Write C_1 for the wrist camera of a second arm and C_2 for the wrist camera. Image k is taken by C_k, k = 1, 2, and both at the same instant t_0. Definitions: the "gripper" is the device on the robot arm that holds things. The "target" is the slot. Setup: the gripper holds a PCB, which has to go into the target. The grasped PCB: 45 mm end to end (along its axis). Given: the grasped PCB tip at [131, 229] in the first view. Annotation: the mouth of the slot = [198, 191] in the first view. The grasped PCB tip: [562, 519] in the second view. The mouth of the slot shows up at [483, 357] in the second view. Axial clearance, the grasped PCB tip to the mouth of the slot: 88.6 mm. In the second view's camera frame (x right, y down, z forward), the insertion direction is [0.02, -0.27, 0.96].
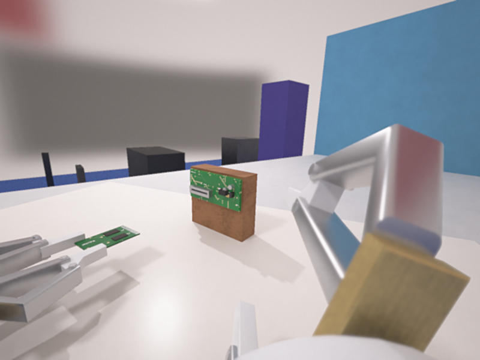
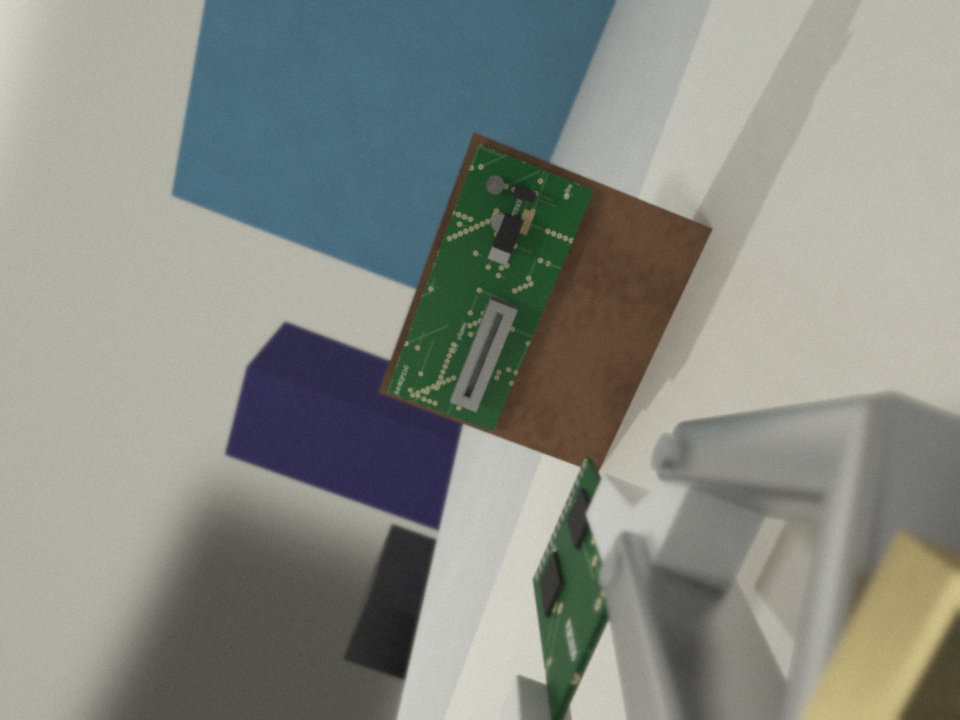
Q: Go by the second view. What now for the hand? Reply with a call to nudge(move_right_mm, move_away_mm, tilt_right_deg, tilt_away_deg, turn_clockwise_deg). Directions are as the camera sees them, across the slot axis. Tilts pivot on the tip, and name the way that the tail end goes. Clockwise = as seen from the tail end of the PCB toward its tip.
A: nudge(-17.6, -11.5, -1, 5, 0)
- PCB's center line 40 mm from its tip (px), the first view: [88, 246]
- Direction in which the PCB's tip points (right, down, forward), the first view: [0.54, -0.18, 0.82]
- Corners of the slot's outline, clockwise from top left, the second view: [497, 314], [503, 316], [469, 398], [464, 396]
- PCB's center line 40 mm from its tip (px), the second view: [589, 623]
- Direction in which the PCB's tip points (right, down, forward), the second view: [0.00, -0.19, 0.98]
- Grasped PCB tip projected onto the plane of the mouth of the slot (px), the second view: [539, 388]
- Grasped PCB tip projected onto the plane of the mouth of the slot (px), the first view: [197, 206]
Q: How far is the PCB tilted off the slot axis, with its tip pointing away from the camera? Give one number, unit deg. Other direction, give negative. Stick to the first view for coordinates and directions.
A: 5
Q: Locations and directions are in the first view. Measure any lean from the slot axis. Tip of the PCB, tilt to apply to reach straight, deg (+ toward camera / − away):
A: 5°
